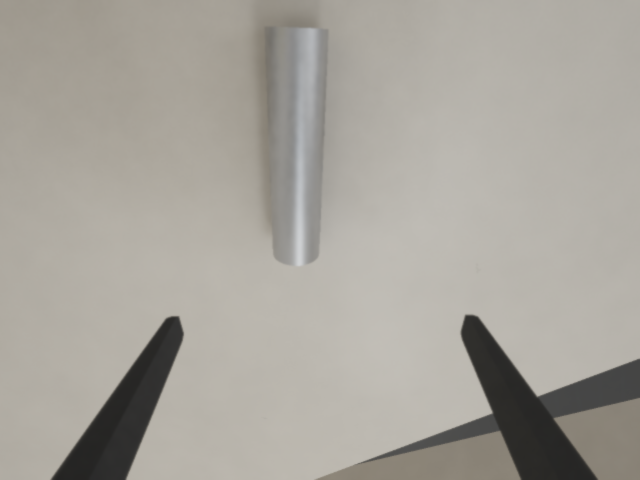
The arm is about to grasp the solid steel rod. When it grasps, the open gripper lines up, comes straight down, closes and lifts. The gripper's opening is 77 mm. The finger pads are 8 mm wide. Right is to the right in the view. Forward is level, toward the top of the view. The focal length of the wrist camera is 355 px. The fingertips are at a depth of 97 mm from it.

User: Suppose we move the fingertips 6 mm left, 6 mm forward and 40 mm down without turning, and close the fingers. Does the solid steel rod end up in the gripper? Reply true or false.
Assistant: true
